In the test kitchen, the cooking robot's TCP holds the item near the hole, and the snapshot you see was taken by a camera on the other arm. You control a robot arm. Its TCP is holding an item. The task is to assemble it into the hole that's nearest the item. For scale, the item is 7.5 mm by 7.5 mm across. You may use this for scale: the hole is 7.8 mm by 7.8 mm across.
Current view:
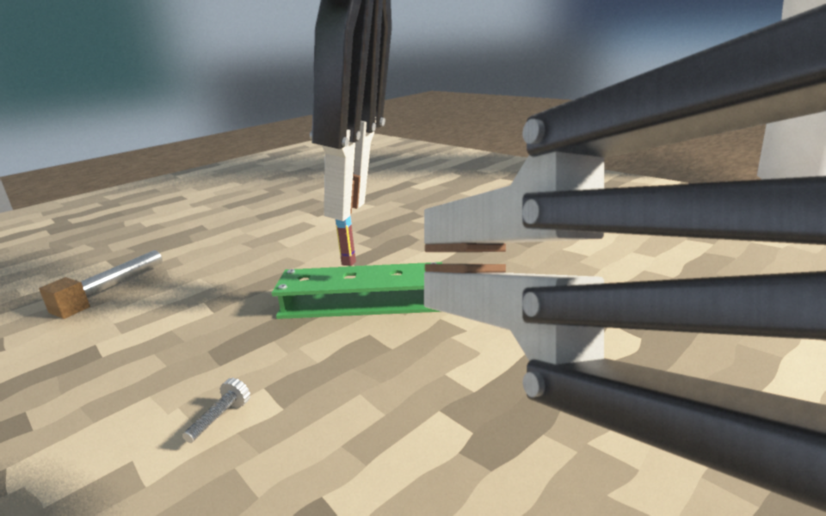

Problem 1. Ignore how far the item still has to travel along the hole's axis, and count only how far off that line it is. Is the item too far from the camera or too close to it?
Too close to the camera, by 6.1 mm.
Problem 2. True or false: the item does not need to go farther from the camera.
False
